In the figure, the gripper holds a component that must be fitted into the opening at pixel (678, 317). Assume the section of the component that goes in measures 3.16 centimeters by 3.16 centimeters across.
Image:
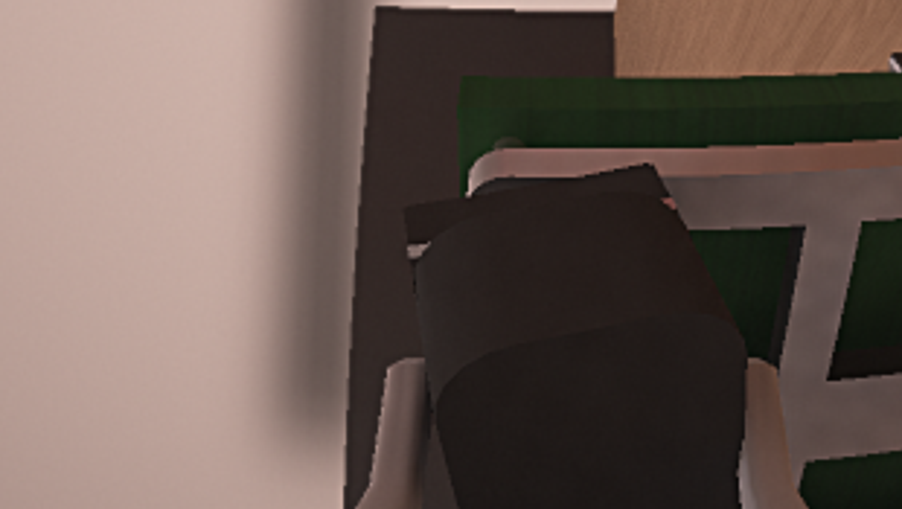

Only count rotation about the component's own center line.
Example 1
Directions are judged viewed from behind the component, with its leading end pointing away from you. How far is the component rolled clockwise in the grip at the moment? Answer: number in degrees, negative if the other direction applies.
-4.2
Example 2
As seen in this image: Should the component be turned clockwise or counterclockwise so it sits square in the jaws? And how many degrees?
4.2° clockwise
